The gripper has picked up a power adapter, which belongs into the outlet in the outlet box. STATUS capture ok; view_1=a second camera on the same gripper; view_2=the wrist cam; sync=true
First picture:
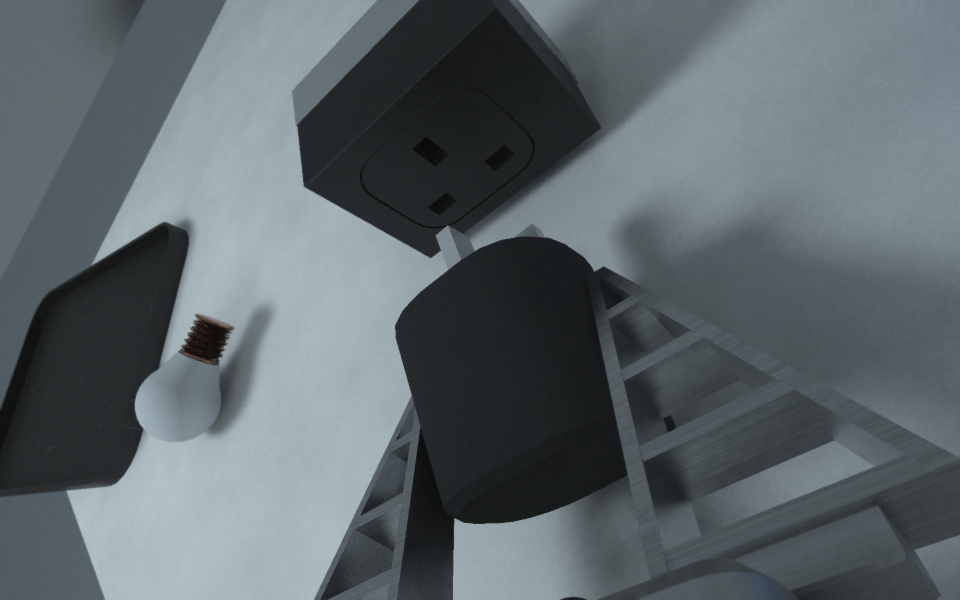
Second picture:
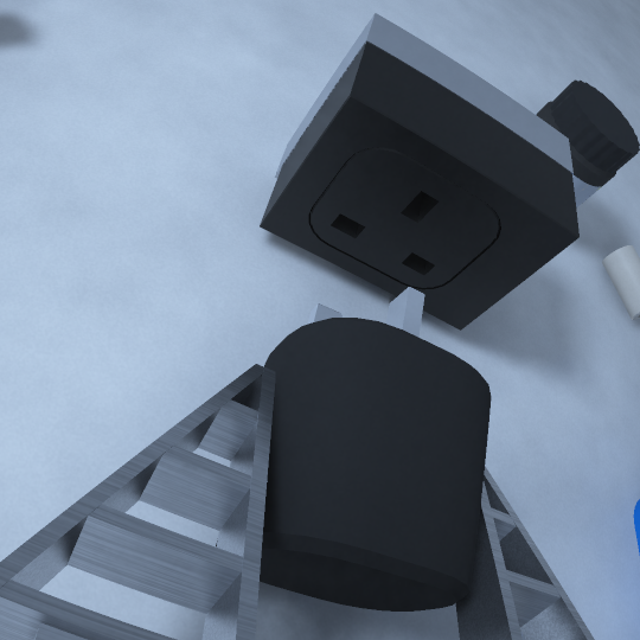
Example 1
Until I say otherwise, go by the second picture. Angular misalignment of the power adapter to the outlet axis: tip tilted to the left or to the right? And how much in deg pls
0 degrees
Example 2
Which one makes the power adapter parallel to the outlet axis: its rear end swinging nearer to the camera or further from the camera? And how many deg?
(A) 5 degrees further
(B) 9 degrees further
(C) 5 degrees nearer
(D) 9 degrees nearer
C
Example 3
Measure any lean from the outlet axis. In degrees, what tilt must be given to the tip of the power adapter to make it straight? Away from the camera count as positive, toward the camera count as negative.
+5°
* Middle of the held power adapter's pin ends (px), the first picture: (471, 245)
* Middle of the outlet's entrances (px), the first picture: (449, 165)
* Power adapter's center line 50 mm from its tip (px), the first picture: (544, 428)
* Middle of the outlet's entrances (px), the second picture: (403, 224)
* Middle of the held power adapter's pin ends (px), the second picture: (389, 312)
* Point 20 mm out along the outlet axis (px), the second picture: (393, 281)
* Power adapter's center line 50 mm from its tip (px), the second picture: (349, 527)
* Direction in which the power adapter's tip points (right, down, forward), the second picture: [0.20, -0.86, 0.47]
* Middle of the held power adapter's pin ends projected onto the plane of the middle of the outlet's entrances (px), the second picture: (404, 221)
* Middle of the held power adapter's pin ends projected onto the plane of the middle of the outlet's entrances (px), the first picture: (445, 164)
